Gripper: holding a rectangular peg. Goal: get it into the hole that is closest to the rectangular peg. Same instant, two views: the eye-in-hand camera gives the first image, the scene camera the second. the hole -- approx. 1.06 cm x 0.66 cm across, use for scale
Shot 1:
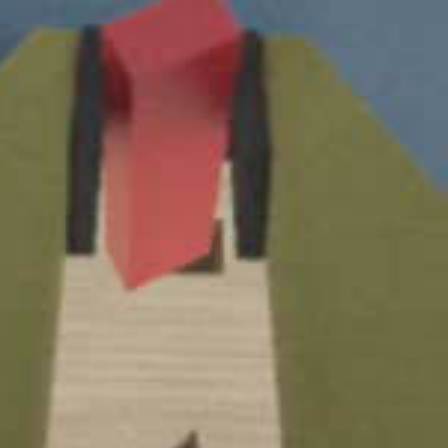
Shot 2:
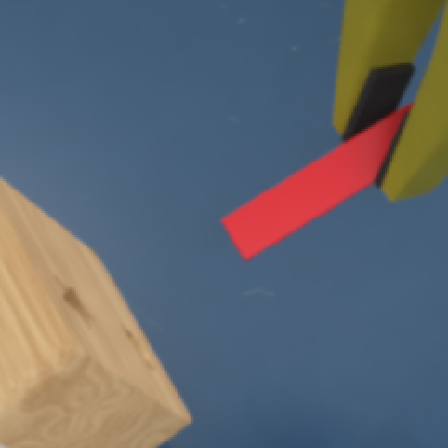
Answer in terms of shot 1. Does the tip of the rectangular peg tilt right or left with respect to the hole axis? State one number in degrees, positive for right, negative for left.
0

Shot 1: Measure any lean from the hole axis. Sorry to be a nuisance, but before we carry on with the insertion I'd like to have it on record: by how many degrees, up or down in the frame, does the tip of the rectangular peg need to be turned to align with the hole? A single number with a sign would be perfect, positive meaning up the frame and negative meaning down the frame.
+10°

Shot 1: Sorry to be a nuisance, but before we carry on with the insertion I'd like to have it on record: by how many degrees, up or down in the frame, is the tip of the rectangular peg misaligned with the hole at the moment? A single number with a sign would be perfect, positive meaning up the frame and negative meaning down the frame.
-10°

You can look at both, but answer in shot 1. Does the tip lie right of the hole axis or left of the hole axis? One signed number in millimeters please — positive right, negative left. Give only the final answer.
-3

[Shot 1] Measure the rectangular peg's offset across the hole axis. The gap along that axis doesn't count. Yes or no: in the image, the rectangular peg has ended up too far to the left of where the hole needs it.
Yes

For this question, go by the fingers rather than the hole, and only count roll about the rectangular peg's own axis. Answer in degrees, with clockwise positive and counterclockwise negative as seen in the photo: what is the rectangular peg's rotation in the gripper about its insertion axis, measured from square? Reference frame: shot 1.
-28°

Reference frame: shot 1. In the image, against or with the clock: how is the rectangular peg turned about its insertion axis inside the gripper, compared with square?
against the clock

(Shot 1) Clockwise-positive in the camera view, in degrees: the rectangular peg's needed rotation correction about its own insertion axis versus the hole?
28°

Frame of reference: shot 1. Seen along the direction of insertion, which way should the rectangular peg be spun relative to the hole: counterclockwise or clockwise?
It should be spun clockwise.

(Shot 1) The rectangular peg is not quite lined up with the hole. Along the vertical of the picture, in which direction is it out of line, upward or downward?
Downward

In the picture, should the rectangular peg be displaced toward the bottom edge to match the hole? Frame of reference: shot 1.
No
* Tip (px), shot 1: [157, 250]
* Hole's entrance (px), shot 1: [179, 243]
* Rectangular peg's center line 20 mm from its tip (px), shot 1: [163, 169]
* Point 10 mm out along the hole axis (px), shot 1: [182, 226]
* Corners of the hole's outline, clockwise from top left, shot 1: [136, 214], [224, 217], [223, 273], [134, 271]
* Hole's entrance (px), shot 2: [139, 348]
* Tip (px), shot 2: [233, 240]
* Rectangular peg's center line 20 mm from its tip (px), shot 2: [319, 188]
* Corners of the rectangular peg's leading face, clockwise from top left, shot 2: [221, 219], [245, 259], [245, 261], [221, 222]
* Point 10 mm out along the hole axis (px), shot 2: [177, 319]
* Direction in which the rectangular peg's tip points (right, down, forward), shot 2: [-0.85, 0.52, 0.06]
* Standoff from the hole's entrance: 29 mm
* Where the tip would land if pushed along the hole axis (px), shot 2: [118, 326]
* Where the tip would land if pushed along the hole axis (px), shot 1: [152, 298]
